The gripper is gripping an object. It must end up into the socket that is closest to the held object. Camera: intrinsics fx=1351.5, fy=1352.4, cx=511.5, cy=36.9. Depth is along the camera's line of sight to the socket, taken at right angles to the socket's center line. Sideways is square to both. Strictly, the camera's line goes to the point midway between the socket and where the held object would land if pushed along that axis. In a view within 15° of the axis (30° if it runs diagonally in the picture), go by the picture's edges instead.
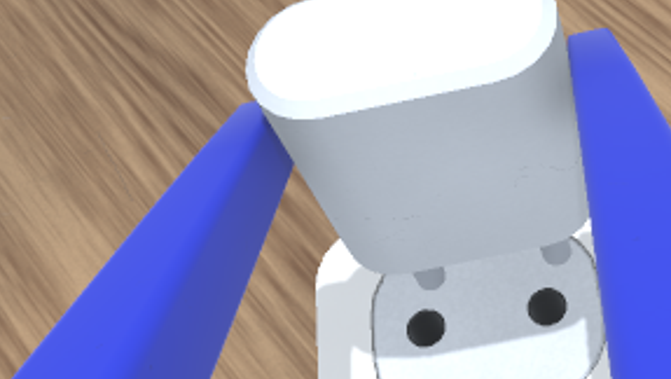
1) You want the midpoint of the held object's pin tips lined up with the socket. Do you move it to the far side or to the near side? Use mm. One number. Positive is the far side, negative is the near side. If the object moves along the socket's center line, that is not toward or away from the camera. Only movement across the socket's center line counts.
-2.0
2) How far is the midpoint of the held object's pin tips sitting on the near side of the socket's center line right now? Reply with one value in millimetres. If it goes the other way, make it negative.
-2.0
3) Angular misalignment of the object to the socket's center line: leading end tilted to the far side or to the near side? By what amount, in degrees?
0°
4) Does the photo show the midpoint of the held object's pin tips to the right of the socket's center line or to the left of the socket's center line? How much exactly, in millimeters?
4.3 mm right
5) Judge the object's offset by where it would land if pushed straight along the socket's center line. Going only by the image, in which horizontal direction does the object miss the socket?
Rightward
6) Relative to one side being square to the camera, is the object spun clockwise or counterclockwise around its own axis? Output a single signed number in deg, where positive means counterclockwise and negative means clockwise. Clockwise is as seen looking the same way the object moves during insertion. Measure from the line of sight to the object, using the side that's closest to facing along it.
-13
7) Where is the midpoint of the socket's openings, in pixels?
[486, 317]
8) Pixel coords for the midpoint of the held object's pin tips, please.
[494, 265]
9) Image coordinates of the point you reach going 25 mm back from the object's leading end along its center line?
[461, 187]
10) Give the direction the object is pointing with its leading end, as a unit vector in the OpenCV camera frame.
[0.16, 0.56, 0.81]
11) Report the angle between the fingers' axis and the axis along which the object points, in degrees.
51
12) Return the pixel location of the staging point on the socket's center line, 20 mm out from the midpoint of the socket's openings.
[460, 262]
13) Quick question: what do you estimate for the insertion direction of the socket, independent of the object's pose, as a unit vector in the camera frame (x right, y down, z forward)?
[0.17, 0.56, 0.81]
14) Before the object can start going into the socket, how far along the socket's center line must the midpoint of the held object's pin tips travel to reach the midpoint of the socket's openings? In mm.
10.6 mm
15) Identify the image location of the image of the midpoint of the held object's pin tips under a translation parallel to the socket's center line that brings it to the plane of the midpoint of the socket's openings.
[506, 294]
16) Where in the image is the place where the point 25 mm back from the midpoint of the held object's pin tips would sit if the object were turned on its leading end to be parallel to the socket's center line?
[461, 187]
